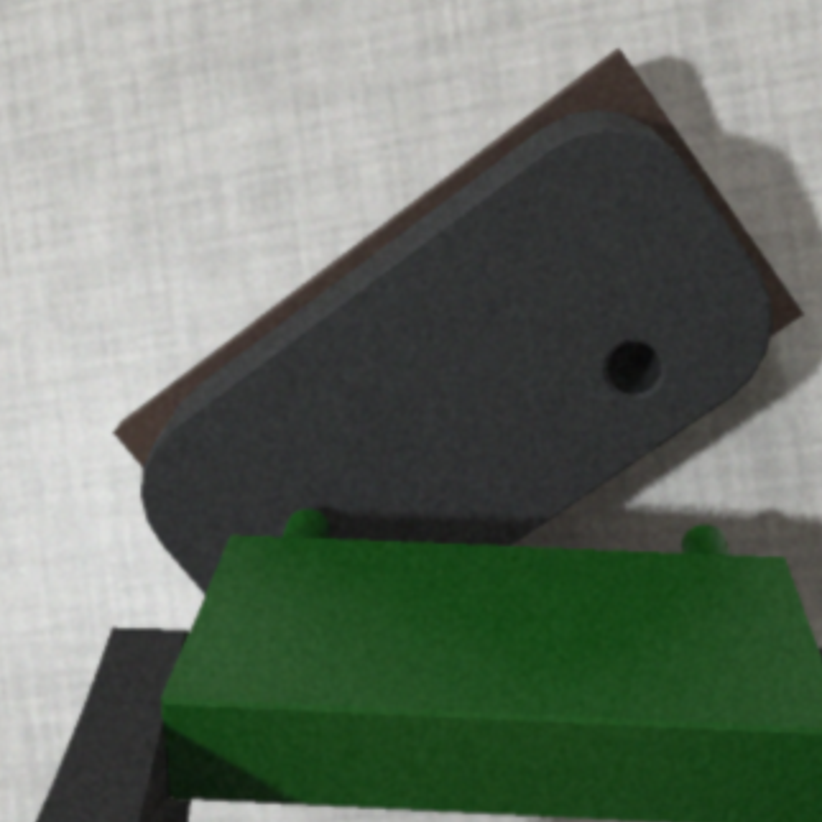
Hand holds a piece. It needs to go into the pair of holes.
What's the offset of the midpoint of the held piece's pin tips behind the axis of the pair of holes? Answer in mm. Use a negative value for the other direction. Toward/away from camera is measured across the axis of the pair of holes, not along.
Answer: 6

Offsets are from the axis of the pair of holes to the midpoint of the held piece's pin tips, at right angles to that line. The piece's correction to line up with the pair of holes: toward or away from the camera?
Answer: Toward

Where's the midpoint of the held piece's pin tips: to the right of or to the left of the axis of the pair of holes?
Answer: Right

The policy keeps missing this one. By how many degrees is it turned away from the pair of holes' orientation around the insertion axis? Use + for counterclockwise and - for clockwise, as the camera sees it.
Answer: -38°

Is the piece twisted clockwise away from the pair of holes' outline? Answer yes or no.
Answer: Yes

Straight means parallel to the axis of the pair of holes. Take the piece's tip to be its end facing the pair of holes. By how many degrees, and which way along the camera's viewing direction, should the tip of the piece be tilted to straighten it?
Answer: 3° away from the camera

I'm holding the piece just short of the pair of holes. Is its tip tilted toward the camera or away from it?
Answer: Toward the camera.

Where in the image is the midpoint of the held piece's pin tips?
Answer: (505, 534)

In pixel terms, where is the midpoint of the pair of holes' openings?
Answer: (471, 482)

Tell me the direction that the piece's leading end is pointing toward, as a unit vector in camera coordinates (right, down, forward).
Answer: [0.06, -0.37, 0.93]

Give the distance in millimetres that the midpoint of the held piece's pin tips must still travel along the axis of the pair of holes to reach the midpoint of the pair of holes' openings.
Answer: 2 mm

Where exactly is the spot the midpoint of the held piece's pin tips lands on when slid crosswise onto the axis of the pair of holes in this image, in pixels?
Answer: (471, 488)

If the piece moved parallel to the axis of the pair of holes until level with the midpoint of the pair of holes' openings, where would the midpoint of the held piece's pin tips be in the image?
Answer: (504, 528)

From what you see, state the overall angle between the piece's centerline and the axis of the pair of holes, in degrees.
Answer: 3

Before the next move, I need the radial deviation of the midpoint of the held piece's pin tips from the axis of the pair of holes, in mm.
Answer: 7
